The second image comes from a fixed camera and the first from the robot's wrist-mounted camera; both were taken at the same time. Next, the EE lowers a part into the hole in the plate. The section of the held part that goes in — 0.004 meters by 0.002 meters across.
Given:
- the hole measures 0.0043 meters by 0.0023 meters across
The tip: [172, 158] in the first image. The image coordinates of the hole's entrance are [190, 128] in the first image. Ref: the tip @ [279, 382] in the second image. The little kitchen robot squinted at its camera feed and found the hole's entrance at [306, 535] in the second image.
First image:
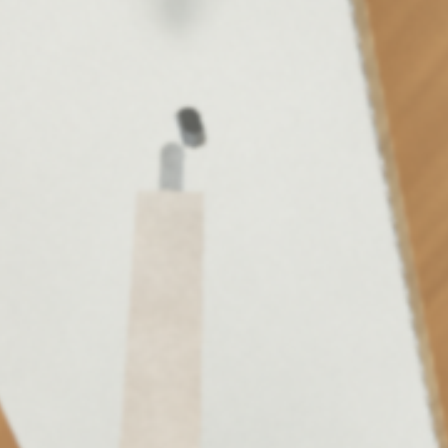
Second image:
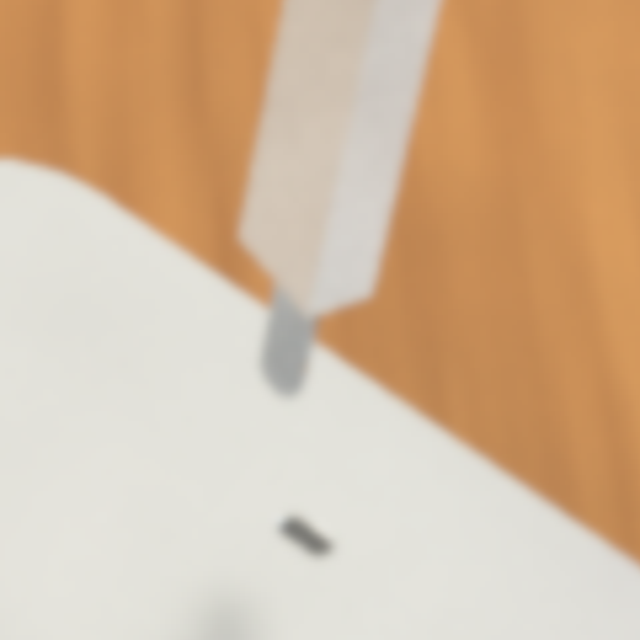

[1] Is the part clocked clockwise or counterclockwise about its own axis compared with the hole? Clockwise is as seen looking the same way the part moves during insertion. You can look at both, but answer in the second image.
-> clockwise
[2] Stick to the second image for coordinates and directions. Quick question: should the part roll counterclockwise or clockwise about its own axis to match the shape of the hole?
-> counterclockwise
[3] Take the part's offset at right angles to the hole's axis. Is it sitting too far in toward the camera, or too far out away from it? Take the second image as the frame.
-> Too far out away from it
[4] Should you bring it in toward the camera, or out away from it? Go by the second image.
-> In toward the camera
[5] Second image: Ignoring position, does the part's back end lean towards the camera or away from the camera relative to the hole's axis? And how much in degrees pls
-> towards, 1°
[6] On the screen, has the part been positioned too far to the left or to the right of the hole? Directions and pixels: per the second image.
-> It has been positioned too far to the left.
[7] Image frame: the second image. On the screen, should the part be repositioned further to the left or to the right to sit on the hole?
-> It should be repositioned further to the right.
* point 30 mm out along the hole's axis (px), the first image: [187, 341]
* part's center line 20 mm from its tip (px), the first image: [166, 313]
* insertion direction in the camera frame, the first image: [0.03, -0.73, 0.68]
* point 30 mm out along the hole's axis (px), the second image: [377, 214]
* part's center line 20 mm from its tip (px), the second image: [326, 162]
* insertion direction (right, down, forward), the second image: [-0.07, 0.68, 0.73]
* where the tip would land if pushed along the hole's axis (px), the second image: [255, 502]
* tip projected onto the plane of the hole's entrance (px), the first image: [174, 84]
